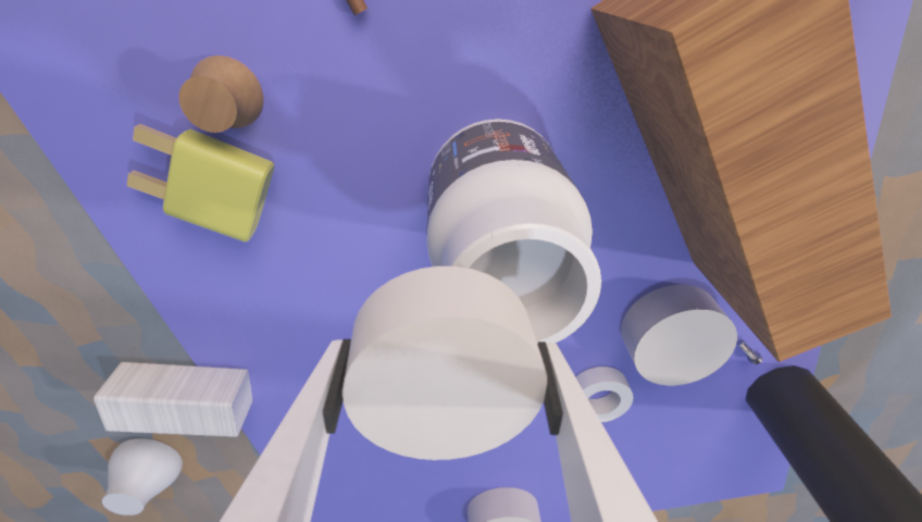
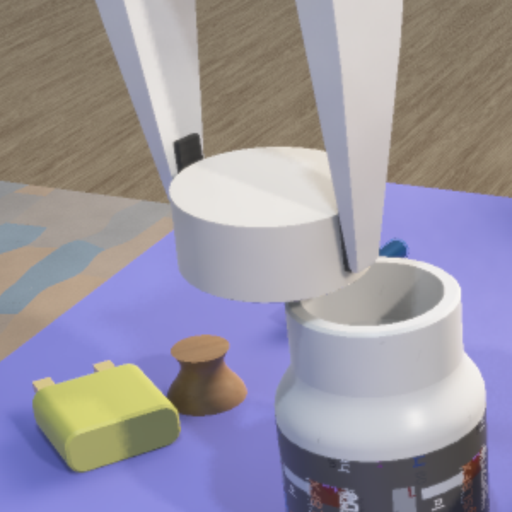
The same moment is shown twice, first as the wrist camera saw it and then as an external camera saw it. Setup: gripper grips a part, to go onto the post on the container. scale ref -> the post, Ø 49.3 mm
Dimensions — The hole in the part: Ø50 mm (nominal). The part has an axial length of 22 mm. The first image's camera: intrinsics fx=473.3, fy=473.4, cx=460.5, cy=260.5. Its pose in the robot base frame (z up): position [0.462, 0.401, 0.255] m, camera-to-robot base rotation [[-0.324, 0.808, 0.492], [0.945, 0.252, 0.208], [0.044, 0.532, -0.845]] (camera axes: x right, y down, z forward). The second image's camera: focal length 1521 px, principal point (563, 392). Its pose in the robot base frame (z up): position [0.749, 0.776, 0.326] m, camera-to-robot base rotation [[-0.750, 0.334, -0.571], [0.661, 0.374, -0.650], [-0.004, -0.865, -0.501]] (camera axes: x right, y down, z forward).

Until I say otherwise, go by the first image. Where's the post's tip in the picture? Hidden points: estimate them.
(523, 295)

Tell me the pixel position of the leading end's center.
(442, 339)

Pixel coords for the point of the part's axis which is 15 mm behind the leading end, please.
(445, 376)

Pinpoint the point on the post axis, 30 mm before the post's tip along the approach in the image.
(541, 364)

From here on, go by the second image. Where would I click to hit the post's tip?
(372, 292)

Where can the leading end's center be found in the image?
(276, 258)

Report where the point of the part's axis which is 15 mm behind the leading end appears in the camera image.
(272, 209)

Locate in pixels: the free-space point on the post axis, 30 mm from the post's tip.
(365, 193)

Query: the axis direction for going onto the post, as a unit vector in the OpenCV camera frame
[0.00, 0.87, 0.50]

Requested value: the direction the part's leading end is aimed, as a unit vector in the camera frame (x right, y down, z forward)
[-0.03, 0.85, 0.52]

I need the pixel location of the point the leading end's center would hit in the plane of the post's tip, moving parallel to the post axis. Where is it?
(279, 286)

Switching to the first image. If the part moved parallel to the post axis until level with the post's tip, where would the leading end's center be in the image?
(442, 321)

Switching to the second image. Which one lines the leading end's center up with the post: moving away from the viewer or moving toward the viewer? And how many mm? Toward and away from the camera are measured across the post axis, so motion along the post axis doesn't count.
toward, 8.9 mm

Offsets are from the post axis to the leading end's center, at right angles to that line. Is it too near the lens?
No

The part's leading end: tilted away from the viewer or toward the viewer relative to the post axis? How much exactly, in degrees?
away, 2 degrees
